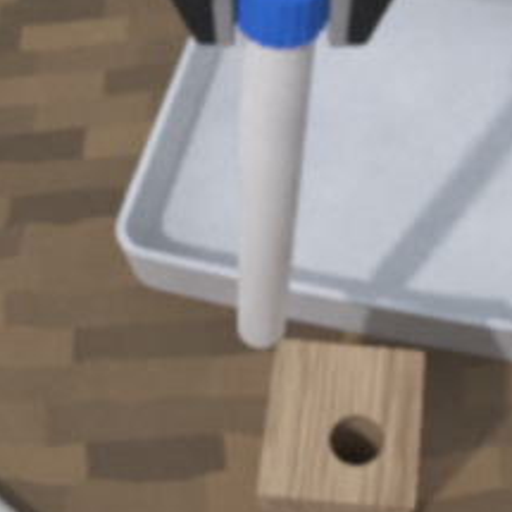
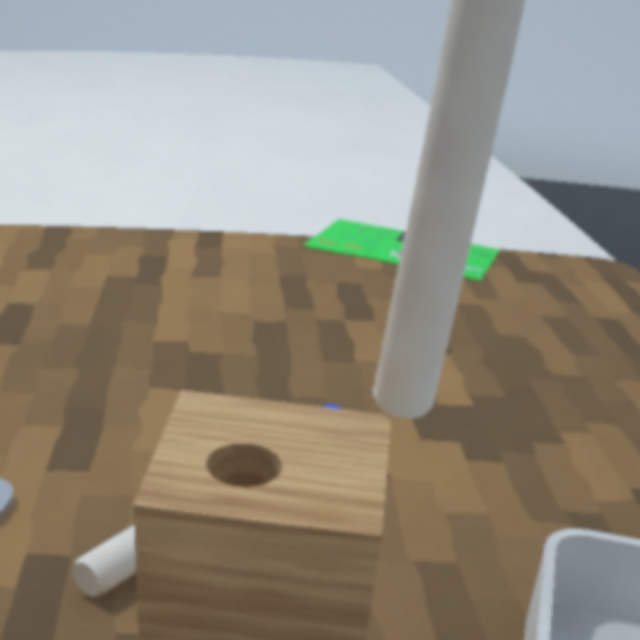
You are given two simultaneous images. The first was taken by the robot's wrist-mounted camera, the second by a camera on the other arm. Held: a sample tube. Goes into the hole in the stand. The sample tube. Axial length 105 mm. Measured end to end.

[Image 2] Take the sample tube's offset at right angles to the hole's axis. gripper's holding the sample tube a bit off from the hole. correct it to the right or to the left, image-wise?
to the left

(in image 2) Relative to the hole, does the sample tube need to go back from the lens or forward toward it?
Forward toward the lens, 21.2 mm.

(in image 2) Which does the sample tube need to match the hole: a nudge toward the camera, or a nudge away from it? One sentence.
It needs a nudge toward the camera.

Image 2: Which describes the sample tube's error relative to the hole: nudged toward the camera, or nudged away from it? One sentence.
It's nudged away from the camera.

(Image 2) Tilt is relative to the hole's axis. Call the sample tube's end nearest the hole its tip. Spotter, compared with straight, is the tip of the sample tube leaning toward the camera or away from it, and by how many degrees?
Away from the camera, 2°

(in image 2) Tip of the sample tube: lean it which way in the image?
Right

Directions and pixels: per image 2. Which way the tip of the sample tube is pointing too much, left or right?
It points too much to the left.
